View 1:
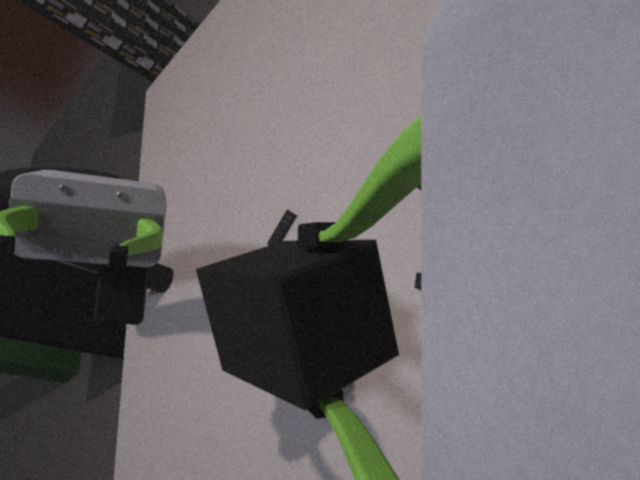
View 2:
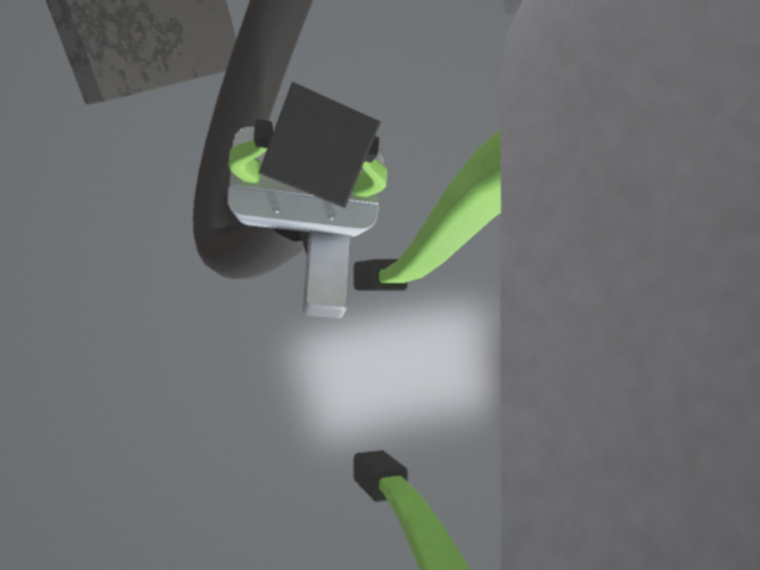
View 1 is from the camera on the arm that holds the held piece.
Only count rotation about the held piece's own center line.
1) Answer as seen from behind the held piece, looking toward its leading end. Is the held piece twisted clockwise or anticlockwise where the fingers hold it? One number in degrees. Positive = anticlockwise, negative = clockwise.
15
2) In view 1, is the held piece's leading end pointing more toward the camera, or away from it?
away
